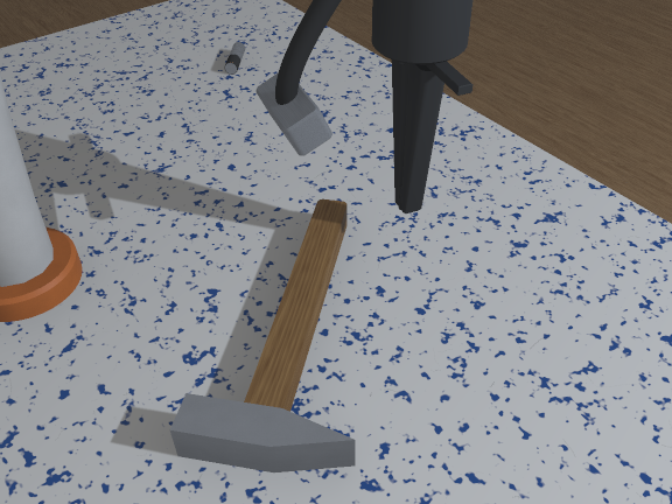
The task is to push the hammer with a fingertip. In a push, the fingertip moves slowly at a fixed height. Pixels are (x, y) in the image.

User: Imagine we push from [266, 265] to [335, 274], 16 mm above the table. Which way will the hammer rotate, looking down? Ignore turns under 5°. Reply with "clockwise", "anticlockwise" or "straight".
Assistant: clockwise
